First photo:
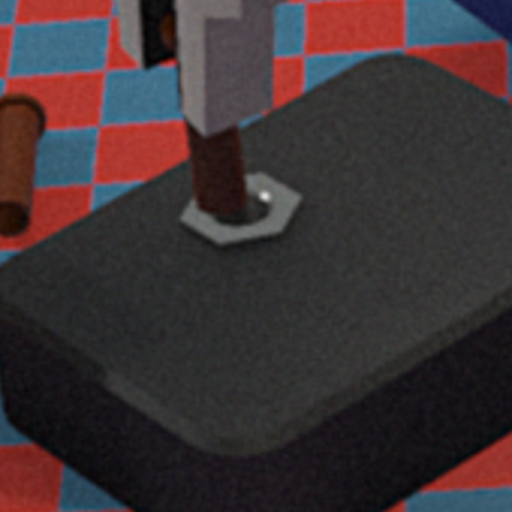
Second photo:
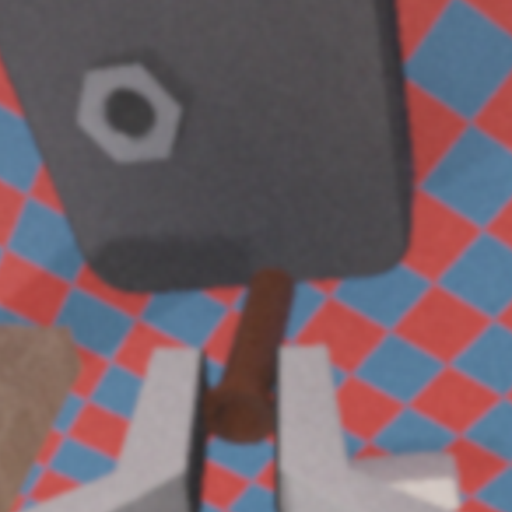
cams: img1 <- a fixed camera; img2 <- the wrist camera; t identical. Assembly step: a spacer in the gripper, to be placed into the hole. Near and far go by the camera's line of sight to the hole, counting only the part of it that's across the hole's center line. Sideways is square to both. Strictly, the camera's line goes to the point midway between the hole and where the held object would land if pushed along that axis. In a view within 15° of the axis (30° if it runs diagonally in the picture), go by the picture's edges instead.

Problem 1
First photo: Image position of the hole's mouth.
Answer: x=240, y=207
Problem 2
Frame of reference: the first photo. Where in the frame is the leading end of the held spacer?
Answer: x=221, y=200
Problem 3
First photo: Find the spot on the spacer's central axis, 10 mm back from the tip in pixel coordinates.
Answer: x=214, y=147
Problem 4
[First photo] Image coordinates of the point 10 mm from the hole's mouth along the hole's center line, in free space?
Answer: x=234, y=158
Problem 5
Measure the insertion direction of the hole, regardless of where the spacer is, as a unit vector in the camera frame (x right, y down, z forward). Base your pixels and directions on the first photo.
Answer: [0.13, 0.81, 0.58]
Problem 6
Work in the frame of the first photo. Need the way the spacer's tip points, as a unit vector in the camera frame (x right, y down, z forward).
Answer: [0.13, 0.81, 0.58]
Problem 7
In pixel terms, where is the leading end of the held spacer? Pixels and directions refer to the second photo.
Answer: x=273, y=287
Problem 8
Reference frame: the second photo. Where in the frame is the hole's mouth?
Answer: x=128, y=115
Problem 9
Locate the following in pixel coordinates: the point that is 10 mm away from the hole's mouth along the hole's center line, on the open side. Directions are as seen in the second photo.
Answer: x=112, y=139
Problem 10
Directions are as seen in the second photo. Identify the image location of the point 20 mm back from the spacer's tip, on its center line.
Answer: x=253, y=360
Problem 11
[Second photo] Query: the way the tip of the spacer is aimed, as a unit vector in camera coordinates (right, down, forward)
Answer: [0.12, -0.65, 0.75]
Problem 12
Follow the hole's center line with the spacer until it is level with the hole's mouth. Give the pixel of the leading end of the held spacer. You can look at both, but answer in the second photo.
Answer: x=294, y=210
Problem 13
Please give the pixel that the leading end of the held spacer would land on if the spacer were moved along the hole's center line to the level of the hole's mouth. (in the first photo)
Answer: x=239, y=335
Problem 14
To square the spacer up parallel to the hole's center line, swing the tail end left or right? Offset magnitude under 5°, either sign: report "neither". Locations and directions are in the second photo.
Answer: neither
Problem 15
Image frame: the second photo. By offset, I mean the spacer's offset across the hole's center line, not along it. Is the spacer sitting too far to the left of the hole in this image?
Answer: No
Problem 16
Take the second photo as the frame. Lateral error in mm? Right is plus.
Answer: 35.9 mm
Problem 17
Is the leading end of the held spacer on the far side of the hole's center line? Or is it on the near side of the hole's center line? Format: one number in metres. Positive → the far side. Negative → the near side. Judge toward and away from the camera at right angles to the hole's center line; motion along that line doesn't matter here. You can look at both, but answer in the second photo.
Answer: 0.0025
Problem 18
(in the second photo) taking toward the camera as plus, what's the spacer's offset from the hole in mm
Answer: -2.5 mm
